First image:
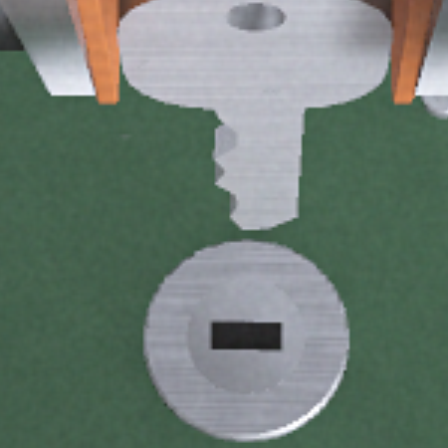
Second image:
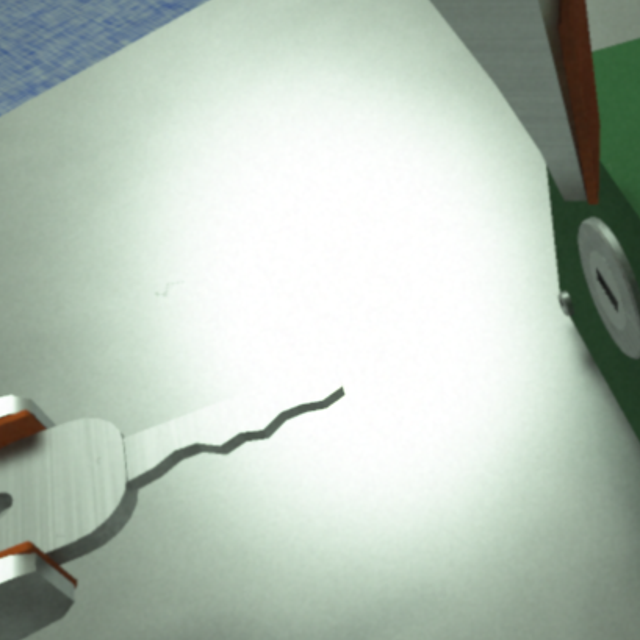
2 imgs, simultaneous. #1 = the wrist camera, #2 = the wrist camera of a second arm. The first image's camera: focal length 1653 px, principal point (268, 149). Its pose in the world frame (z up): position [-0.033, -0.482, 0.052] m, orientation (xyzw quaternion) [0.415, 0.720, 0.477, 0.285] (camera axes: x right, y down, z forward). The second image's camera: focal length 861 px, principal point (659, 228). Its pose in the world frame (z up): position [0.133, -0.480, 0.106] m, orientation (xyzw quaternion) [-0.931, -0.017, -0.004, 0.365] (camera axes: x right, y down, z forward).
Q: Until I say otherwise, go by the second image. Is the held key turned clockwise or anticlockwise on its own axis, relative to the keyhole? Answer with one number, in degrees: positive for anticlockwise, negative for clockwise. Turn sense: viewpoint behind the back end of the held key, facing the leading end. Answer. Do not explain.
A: 1

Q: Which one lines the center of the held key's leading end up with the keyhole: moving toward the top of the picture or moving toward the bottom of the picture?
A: Down

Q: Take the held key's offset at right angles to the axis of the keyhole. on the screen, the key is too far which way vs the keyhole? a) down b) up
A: b

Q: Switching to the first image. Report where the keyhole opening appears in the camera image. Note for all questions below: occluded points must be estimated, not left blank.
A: (246, 335)

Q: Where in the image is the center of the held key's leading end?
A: (254, 215)

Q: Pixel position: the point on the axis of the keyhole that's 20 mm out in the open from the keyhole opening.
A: (245, 280)

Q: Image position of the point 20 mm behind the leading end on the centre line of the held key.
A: (254, 126)

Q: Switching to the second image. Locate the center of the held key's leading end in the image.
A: (342, 384)

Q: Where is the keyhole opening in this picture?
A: (607, 290)

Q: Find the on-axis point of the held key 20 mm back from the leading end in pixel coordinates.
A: (191, 441)

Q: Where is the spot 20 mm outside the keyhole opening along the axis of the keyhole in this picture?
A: (485, 337)

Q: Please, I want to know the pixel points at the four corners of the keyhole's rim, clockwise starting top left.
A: (596, 266), (618, 302), (618, 315), (597, 279)

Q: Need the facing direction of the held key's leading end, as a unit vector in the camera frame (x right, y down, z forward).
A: [0.89, -0.33, 0.33]

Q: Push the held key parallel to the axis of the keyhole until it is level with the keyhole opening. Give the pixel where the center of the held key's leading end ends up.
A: (604, 283)

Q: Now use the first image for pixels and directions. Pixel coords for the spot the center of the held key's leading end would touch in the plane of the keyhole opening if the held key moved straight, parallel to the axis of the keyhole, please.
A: (254, 341)

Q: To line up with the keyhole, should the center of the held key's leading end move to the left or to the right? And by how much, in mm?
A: 1.0 mm left

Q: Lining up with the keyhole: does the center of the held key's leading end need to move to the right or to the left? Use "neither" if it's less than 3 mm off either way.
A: neither
